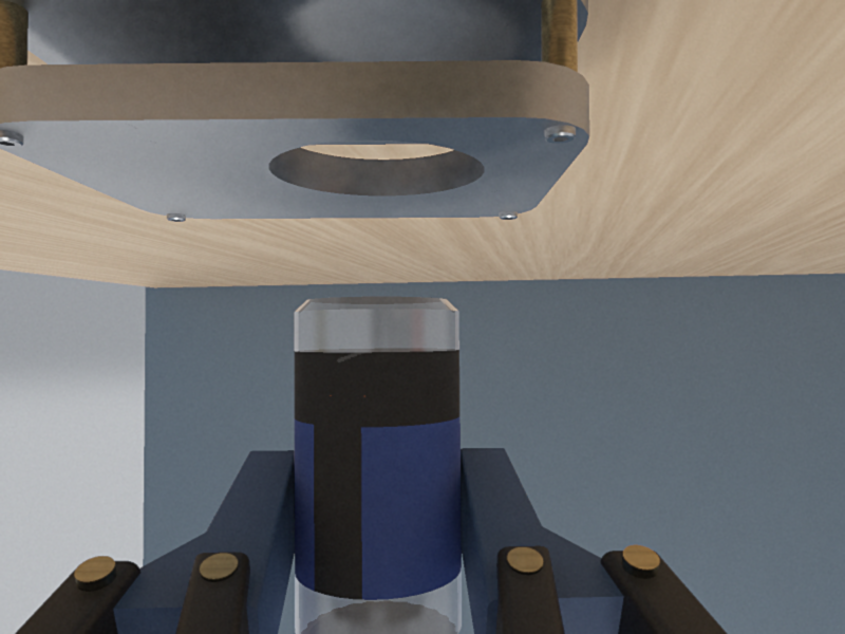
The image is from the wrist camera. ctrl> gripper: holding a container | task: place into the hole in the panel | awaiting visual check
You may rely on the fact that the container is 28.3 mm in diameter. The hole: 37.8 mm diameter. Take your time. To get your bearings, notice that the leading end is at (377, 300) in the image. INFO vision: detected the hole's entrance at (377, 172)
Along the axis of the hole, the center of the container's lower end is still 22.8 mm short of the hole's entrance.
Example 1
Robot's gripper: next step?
It's lined up and straight, so slide it straight in.
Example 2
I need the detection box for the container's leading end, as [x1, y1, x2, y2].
[306, 296, 446, 304]
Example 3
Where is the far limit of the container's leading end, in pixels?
(377, 304)
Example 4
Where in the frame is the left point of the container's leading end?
(306, 301)
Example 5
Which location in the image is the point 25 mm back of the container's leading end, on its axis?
(378, 445)
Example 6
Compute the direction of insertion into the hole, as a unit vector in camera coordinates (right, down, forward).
[0.00, -1.00, 0.03]
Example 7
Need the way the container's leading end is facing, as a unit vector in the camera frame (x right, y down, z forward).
[-0.01, -1.00, 0.03]
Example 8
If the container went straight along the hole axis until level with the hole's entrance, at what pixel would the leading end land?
(377, 170)
